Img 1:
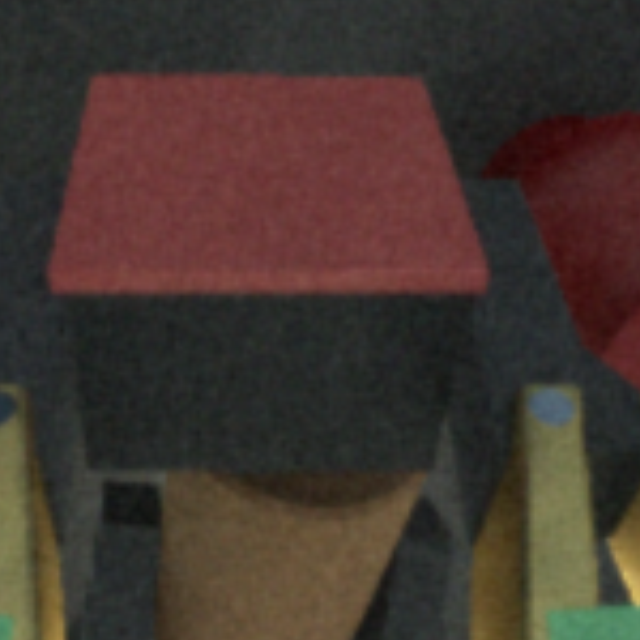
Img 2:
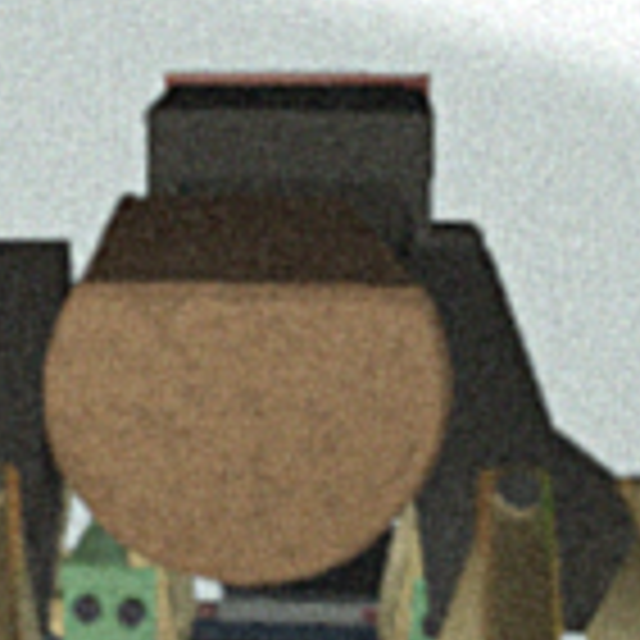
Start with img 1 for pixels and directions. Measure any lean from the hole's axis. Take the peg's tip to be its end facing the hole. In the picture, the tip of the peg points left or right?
right
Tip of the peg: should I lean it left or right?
Left.
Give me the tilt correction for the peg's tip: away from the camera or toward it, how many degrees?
Away from the camera, 5°
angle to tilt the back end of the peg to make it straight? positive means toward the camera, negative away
+5°
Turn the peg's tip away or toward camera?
away
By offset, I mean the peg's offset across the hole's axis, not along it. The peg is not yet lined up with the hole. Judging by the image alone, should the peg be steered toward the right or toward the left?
Toward the left
